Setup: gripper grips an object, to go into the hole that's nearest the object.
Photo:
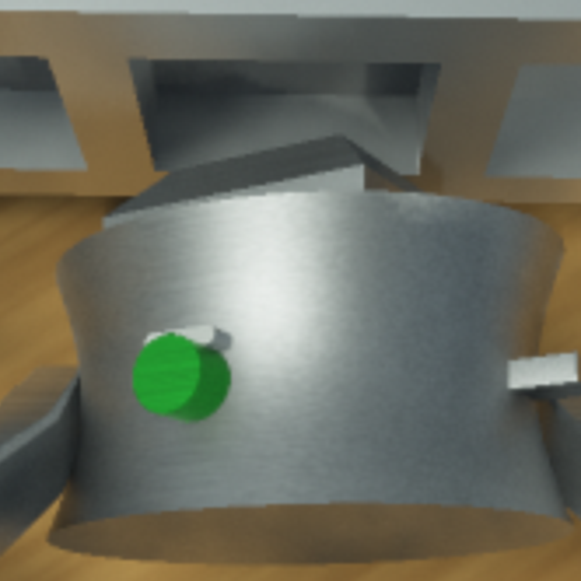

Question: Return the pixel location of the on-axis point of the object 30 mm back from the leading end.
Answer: (303, 446)

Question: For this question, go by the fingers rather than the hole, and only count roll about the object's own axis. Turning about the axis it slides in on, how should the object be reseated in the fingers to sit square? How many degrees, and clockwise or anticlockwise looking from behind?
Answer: 30.0 degrees clockwise

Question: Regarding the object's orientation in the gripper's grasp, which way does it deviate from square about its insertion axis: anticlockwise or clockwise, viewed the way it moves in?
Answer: Anticlockwise

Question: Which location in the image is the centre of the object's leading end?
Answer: (303, 182)

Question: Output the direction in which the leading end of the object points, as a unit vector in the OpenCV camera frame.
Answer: [0.00, -0.98, 0.20]

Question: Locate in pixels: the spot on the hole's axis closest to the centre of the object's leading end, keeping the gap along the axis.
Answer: (283, 178)

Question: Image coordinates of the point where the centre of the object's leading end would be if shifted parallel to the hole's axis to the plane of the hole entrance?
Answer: (304, 126)

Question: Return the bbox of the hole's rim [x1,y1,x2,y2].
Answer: [126, 58, 441, 175]

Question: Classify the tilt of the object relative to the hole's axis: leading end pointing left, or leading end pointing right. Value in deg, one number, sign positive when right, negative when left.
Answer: -1.0

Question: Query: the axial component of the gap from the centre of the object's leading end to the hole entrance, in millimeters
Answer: 6.6 mm

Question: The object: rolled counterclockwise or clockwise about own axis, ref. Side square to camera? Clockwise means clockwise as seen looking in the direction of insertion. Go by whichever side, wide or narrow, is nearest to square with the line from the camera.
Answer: Counterclockwise

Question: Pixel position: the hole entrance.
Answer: (285, 122)

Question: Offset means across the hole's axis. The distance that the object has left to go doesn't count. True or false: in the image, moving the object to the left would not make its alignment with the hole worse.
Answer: True

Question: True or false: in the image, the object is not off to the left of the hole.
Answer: True

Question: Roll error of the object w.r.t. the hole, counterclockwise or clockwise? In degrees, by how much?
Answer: Counterclockwise, 30.0°

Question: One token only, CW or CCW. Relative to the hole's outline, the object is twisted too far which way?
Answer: CCW

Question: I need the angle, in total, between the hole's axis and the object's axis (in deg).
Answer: 1.0°
